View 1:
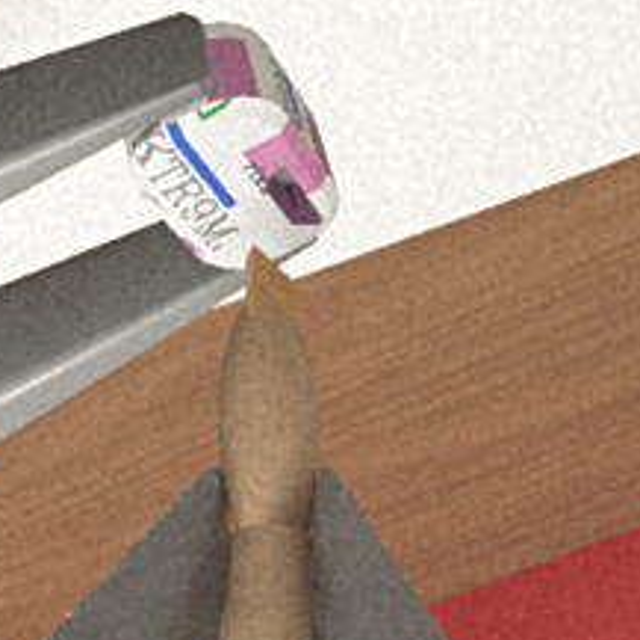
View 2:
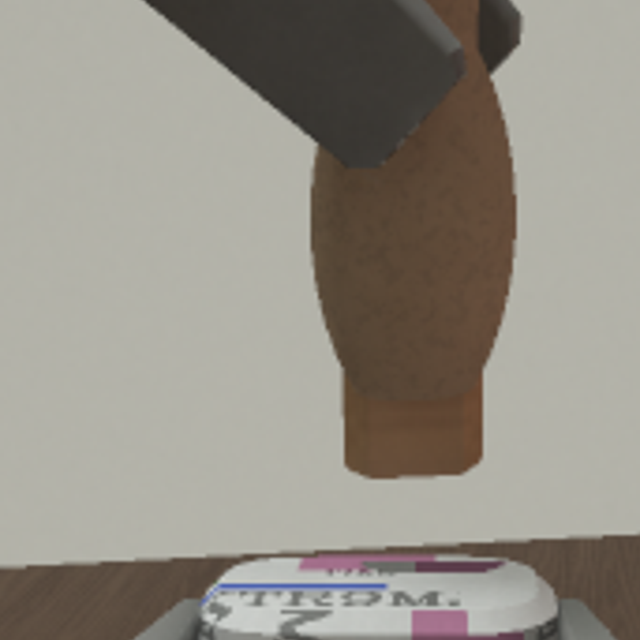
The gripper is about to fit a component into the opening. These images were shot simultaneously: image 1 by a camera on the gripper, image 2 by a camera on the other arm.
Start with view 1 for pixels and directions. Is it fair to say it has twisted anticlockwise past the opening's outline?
Yes
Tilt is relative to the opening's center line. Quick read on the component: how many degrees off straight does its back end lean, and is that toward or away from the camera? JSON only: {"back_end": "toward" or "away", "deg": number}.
{"back_end": "away", "deg": 4}
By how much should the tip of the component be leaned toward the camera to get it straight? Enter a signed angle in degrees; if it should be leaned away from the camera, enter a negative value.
-4°
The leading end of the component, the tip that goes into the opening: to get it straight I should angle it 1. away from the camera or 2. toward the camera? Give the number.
1
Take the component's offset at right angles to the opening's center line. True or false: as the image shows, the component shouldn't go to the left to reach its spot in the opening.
True
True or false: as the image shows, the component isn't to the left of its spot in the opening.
False
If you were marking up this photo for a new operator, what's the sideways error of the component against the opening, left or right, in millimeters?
Left, 5.2 mm
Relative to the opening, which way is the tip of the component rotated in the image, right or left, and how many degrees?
Right, 12 degrees
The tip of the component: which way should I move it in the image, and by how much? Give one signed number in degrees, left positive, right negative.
12°
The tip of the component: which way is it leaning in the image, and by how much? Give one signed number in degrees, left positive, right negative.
-12°
